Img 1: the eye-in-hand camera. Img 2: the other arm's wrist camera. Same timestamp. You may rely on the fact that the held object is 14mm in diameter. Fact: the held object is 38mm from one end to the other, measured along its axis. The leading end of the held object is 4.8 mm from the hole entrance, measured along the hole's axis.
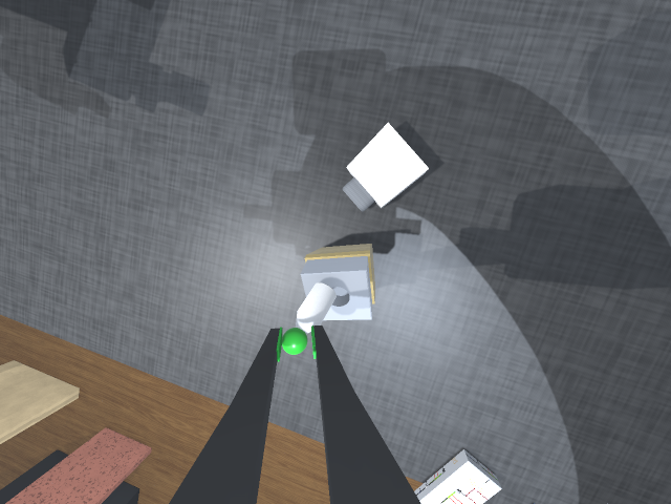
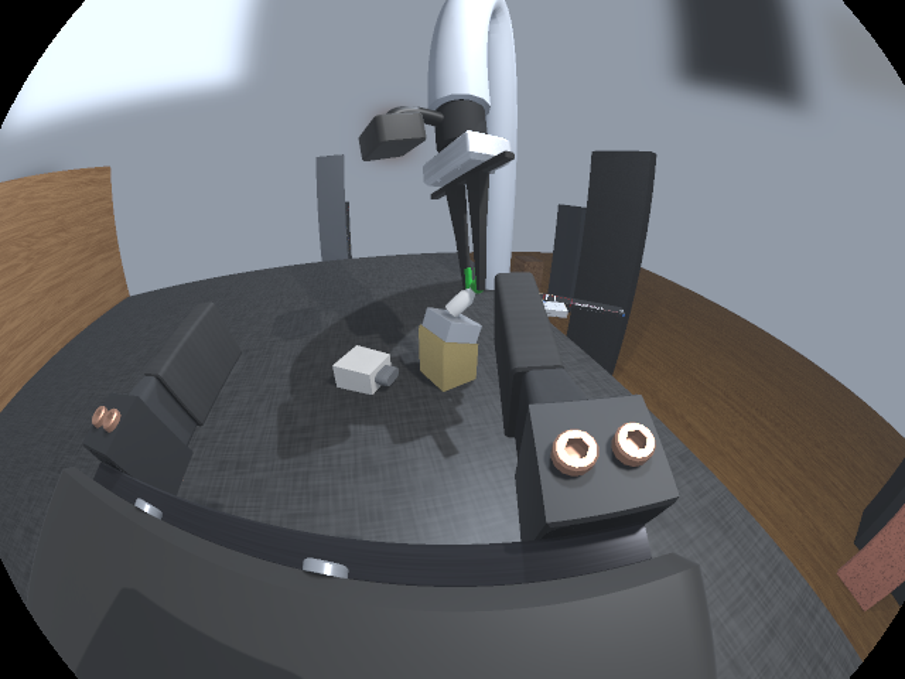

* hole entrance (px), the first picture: [337, 296]
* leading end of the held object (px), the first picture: [325, 290]
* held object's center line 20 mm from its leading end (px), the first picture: [307, 320]
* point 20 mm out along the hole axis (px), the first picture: [332, 320]
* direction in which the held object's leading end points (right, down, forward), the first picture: [0.45, -0.68, 0.58]
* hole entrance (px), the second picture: [453, 315]
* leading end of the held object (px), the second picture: [451, 311]
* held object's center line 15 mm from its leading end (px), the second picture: [463, 299]
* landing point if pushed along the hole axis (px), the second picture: [449, 316]
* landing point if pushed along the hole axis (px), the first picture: [327, 285]
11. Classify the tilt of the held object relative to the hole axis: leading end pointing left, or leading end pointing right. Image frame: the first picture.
right
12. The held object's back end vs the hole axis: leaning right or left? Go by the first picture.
left
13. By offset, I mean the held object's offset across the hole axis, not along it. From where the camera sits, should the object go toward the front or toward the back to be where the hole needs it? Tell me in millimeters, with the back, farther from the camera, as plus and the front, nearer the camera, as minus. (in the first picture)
+6.0 mm
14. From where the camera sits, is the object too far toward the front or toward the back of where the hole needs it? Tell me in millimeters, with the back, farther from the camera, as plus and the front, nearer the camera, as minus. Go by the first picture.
-6.0 mm
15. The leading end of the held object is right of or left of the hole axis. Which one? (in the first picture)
left
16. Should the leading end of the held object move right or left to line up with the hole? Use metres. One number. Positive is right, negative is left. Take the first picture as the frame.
+0.0076
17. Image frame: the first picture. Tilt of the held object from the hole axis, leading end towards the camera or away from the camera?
towards
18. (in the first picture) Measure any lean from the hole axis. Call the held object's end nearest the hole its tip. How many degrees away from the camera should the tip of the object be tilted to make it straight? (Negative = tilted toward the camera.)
25°
